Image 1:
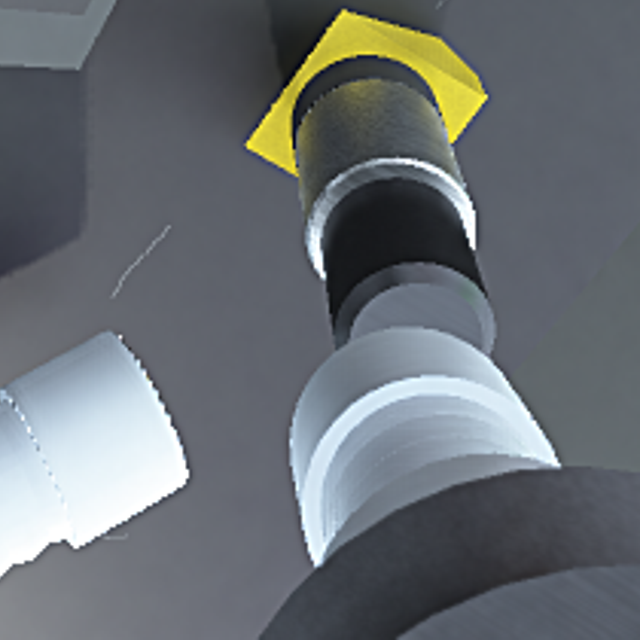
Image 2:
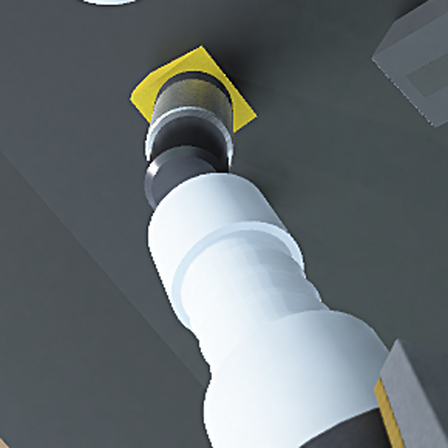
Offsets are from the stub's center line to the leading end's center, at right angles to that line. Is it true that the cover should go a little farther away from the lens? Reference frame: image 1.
Yes
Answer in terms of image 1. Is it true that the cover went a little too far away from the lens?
No
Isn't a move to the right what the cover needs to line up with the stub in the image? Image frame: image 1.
Yes
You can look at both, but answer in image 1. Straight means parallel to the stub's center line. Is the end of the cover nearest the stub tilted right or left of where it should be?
left
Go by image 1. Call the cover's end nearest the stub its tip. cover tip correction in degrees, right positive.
4
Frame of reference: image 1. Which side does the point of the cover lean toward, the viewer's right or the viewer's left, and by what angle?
The viewer's left, 4°
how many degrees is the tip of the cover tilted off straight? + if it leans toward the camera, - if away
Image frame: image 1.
-18°
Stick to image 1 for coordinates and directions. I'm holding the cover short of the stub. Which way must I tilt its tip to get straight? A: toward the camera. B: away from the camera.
A
